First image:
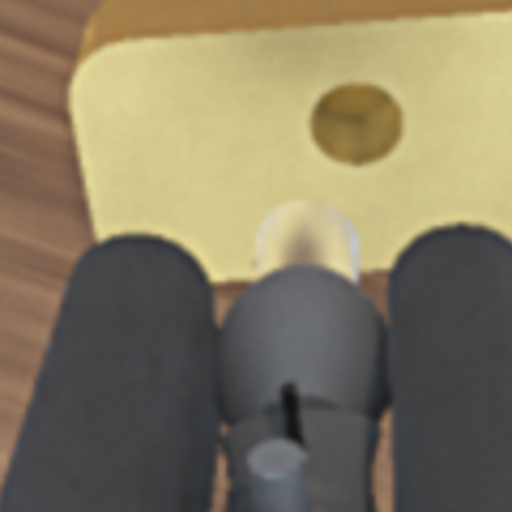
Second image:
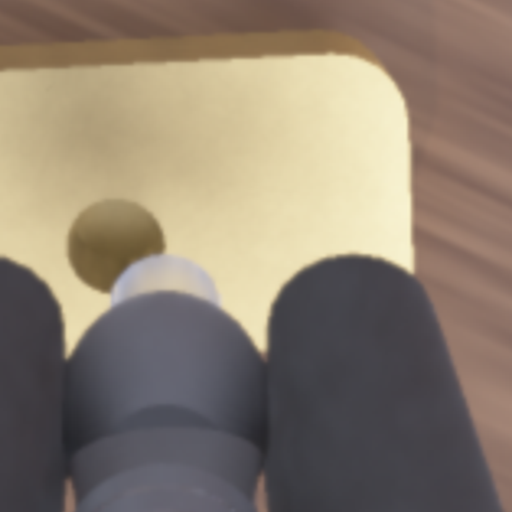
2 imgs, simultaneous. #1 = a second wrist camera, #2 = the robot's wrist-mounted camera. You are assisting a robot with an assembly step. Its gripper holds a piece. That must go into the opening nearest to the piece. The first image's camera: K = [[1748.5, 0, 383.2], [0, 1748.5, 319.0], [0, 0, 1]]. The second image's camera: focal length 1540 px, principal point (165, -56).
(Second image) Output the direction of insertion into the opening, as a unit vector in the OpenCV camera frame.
[0.00, -0.13, 0.99]
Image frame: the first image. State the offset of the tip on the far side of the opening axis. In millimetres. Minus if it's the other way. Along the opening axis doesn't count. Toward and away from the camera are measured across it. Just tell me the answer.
1.5
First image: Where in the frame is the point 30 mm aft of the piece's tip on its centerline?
(301, 450)
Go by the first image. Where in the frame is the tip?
(307, 240)
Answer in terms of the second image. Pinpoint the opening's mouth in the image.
(115, 246)
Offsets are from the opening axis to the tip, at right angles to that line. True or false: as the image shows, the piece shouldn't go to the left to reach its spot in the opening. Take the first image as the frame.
True
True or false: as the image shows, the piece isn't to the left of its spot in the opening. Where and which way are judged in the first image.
False
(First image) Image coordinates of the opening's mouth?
(357, 124)
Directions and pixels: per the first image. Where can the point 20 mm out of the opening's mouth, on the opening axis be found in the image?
(358, 232)
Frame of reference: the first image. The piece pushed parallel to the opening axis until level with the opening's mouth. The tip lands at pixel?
(310, 137)
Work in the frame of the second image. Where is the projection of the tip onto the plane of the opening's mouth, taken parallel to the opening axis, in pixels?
(165, 233)
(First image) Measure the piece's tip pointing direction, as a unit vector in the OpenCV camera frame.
[-0.02, -0.58, 0.81]
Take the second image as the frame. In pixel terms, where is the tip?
(165, 306)
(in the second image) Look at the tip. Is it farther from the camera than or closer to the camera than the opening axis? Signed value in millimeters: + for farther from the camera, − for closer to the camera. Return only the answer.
-1.5
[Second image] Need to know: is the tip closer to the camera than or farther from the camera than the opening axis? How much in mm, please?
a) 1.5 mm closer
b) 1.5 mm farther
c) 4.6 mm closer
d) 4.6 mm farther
a
